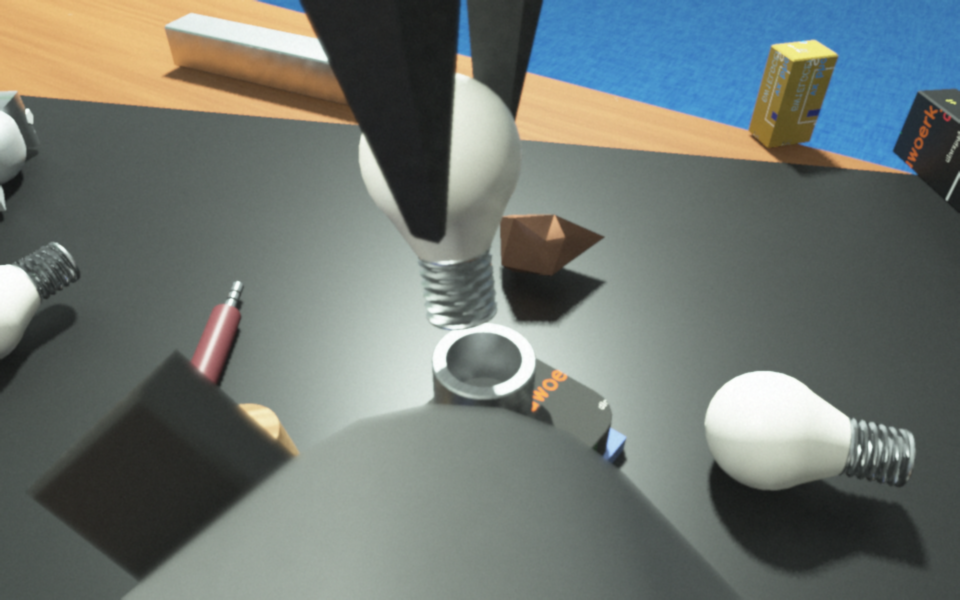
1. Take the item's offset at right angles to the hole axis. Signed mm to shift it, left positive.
-4.2 mm
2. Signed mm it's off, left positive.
4.2 mm
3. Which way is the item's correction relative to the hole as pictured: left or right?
Right
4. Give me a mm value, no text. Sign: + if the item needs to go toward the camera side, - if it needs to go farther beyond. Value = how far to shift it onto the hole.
1.0
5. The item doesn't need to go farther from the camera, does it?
No, it doesn't.
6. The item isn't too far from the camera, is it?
Yes, it is.
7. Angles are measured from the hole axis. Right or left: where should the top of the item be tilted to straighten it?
right
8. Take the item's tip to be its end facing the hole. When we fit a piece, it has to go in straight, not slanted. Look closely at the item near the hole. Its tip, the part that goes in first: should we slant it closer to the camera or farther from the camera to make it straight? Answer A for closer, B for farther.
B
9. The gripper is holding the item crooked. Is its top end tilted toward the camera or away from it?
away
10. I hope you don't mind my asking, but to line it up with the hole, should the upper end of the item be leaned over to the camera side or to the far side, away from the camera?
Camera side
